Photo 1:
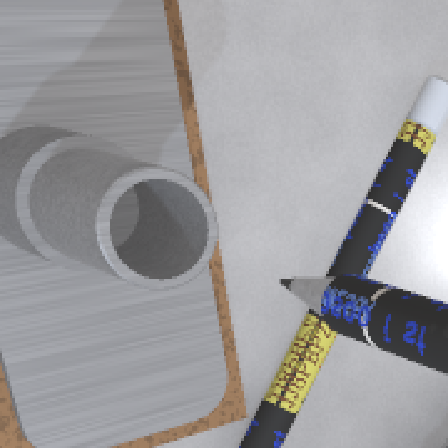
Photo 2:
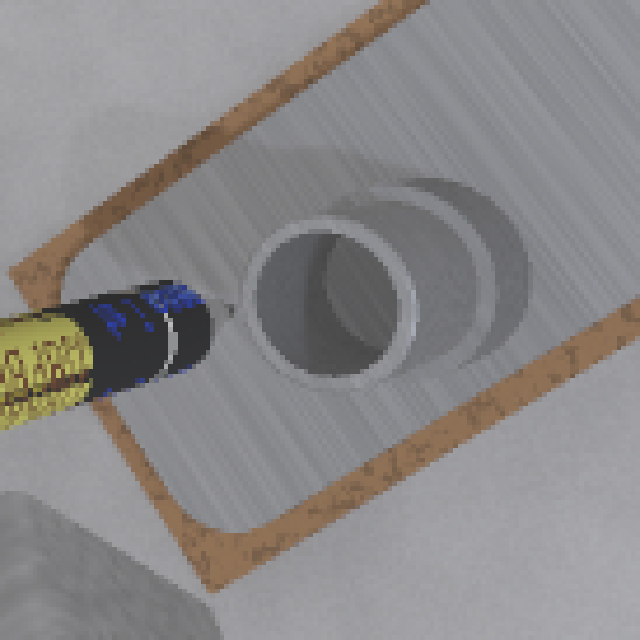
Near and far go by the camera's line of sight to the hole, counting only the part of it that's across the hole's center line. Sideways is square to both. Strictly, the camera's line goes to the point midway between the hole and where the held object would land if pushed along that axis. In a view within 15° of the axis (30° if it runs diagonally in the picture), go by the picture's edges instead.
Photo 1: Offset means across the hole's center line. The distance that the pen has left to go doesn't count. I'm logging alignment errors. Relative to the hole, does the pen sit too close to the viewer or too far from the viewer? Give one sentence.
It sits too far from the viewer.
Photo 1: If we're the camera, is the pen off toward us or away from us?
away from us
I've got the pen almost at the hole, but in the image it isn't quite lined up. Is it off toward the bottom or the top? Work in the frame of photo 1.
bottom
